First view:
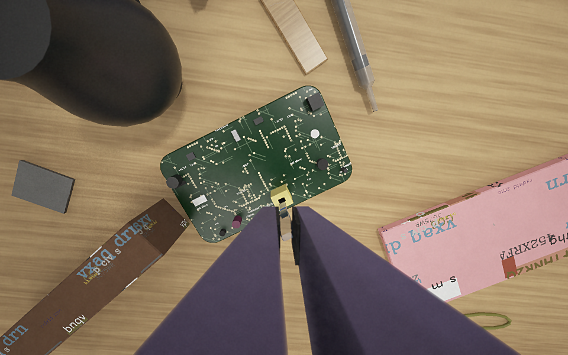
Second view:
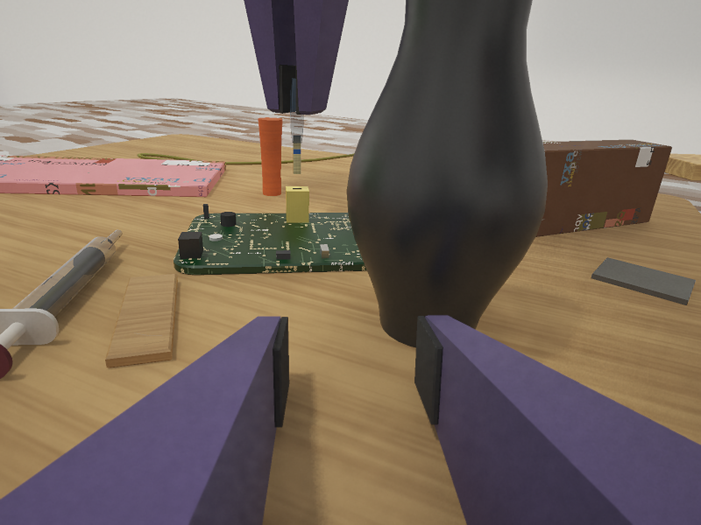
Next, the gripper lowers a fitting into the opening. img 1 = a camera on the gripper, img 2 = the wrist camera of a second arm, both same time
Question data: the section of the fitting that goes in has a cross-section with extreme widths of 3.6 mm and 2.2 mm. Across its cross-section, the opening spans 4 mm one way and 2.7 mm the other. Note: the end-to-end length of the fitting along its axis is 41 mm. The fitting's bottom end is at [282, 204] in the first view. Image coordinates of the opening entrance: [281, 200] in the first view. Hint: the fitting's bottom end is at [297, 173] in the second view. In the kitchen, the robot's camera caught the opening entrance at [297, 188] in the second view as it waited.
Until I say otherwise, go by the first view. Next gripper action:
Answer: It's lined up and straight, so guide it straight in.
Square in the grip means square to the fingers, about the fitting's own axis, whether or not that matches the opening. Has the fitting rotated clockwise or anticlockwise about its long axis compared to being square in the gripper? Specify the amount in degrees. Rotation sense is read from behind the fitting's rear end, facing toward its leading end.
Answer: Hard to tell from this view: probably between 4 degrees anticlockwise and 45 degrees anticlockwise. I'd look again from closer, or from another side.
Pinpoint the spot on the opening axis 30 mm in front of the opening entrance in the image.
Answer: [284, 219]
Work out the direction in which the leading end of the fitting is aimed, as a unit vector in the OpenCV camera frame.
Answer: [-0.04, -0.21, 0.98]
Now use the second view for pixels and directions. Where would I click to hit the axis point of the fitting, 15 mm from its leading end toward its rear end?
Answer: [296, 140]
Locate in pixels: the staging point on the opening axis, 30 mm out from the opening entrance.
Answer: [297, 122]
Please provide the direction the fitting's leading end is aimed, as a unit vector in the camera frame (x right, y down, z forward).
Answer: [-0.05, 0.92, 0.39]
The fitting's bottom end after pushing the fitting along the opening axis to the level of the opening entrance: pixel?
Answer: [297, 188]
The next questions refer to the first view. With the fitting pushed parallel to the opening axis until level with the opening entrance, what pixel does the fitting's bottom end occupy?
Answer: [282, 200]
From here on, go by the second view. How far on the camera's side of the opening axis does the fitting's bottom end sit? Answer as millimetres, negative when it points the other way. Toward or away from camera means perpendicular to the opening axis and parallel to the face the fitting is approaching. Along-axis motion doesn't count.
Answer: -0.2
